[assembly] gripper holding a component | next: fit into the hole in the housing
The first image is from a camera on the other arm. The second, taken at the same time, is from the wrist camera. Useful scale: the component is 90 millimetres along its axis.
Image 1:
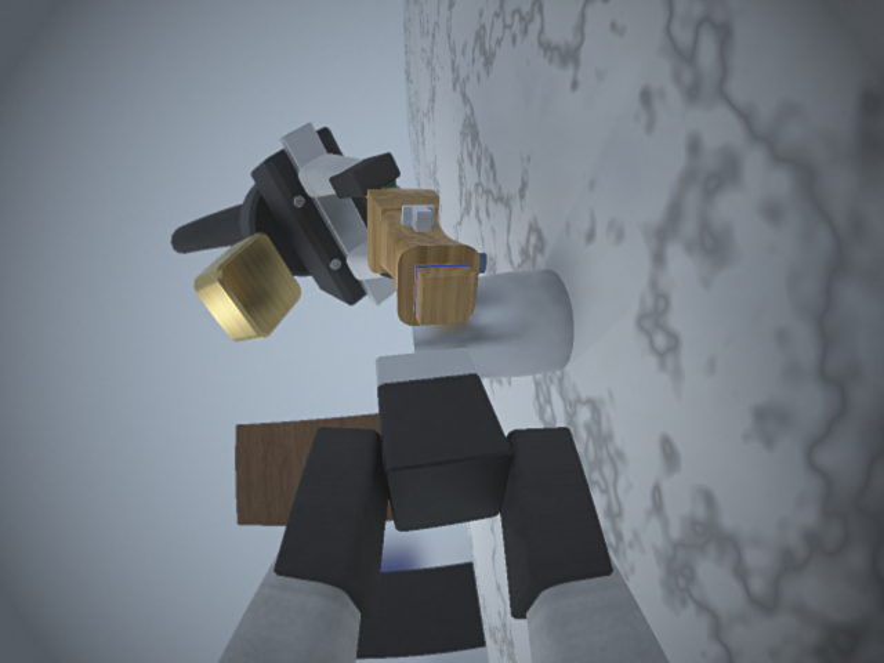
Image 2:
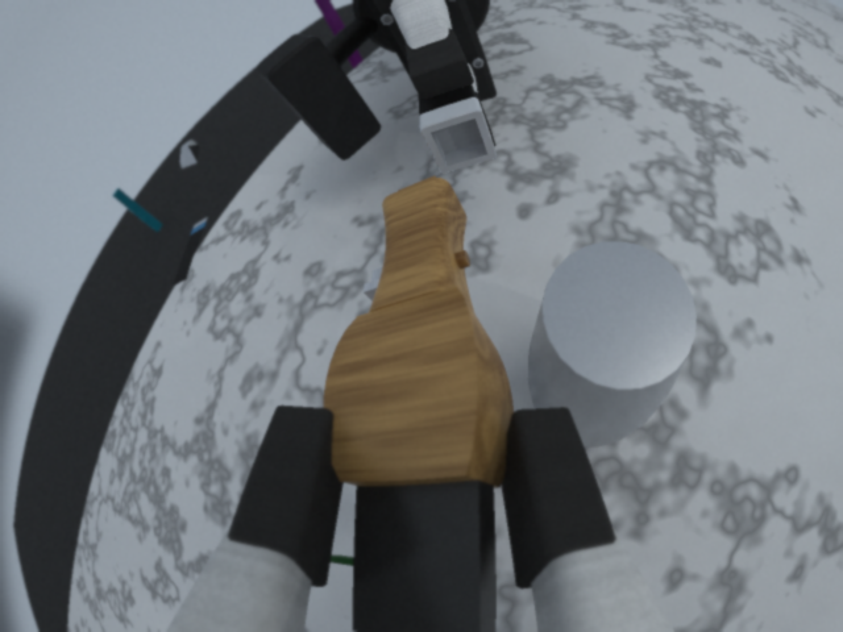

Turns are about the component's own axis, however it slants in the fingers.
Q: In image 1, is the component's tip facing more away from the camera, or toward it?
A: Toward

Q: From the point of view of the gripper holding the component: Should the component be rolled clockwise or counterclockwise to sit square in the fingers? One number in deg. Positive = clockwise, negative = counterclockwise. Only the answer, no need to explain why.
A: 26
